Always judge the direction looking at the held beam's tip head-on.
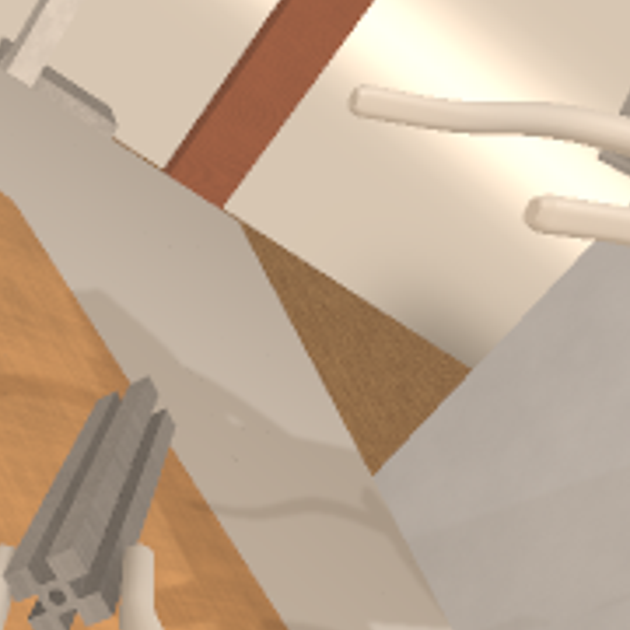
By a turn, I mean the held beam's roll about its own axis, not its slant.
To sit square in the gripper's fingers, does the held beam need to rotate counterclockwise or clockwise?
counterclockwise
